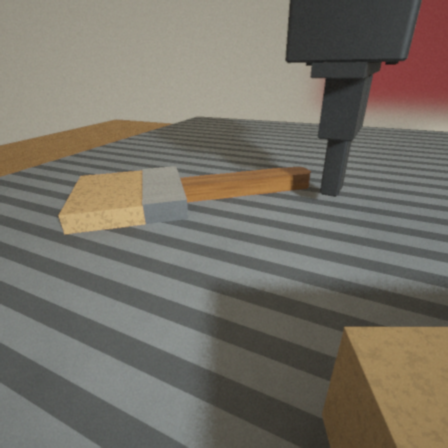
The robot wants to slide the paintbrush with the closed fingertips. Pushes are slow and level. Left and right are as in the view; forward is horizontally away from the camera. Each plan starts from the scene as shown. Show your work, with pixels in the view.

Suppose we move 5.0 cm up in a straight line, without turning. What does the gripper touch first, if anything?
Path of the gripper's tip: (331, 191) to (345, 111)
Height above the table: 0.9 cm to 5.8 cm
Nothing is in the way.
Answer: Nothing

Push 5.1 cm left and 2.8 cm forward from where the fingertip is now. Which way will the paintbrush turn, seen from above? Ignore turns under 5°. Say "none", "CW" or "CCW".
Center of mass: (169, 190)
Path: (331, 191) to (250, 177)
Looking along the push, its line passes 4.3 cm right of the center of mass.
Pushing on the right turns it counterclockwise.
Answer: CCW

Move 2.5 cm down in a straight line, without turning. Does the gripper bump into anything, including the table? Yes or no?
Path of the gripper's tip: (331, 191) to (325, 223)
Height above the table: 0.9 cm to -1.6 cm
After 1.0 cm, a finger hits the table at (325, 198).
Answer: Yes

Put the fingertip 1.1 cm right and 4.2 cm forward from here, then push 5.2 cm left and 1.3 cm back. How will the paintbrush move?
Center of mass: (169, 190)
Path: (328, 170) to (264, 177)
Looking along the push, its line passes 0.2 cm right of the center of mass.
That leaves almost no lever to turn it.
Answer: It slides along with almost no turn.

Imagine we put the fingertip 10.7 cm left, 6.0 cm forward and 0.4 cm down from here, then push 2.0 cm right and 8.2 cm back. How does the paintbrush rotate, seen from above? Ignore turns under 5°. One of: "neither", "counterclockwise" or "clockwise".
Center of mass: (169, 190)
Path: (182, 170) to (197, 214)
Looking along the push, its line passes 1.4 cm left of the center of mass.
Pushing on the left turns it clockwise.
Answer: clockwise
